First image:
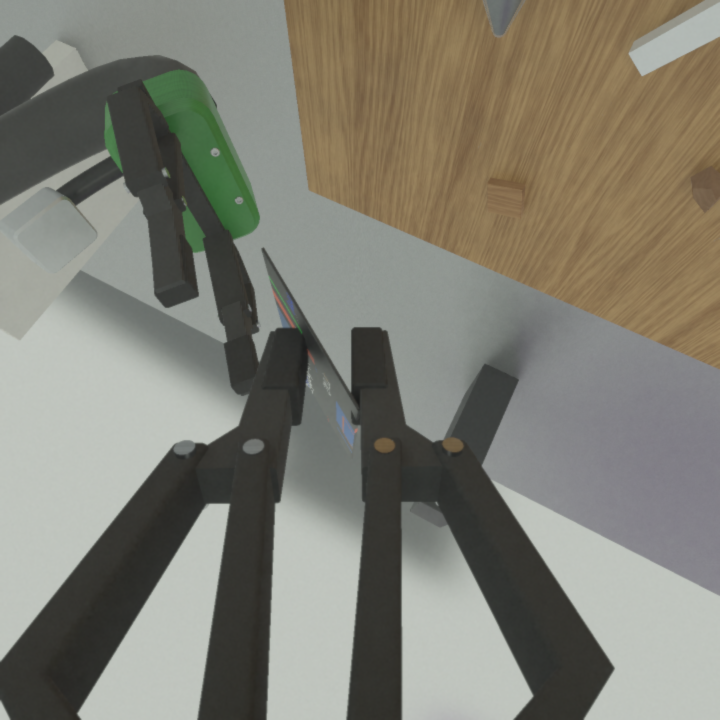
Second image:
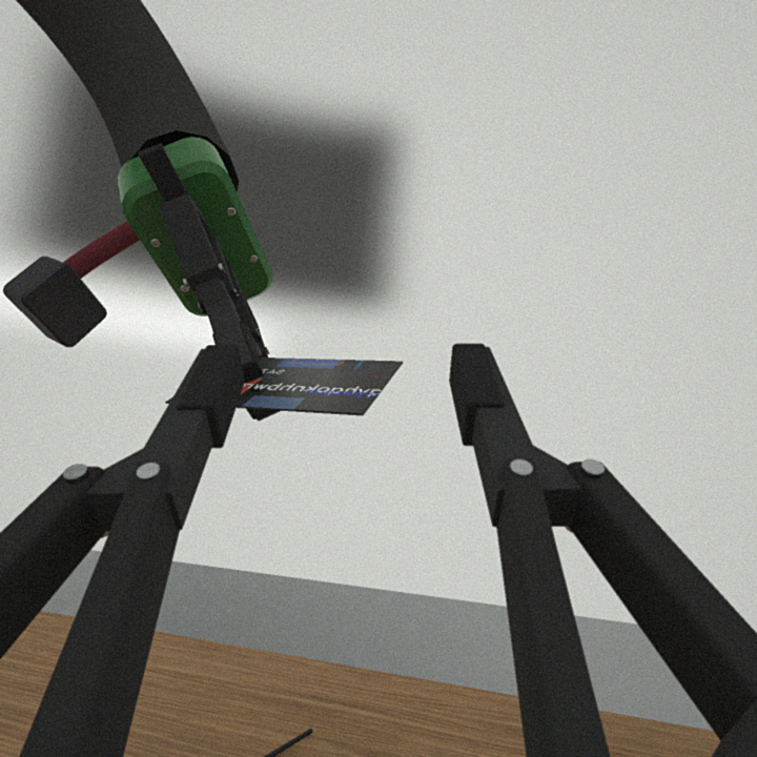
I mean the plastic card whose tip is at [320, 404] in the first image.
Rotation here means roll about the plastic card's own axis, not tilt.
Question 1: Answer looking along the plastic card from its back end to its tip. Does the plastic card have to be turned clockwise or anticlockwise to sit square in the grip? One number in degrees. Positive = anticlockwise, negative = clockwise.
-29.8

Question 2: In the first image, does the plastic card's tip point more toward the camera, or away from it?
away
